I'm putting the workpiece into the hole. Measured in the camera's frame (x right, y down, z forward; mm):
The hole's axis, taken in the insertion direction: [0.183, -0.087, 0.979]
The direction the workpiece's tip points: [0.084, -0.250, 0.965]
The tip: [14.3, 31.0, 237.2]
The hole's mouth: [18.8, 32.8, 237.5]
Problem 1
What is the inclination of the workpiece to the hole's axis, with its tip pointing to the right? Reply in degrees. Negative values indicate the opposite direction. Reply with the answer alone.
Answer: -6

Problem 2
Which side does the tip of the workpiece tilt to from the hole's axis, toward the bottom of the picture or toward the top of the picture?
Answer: up

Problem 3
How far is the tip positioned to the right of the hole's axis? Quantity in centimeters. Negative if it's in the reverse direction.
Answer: -0.44

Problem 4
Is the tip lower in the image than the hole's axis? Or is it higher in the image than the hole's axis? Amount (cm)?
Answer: higher, 0.19 cm
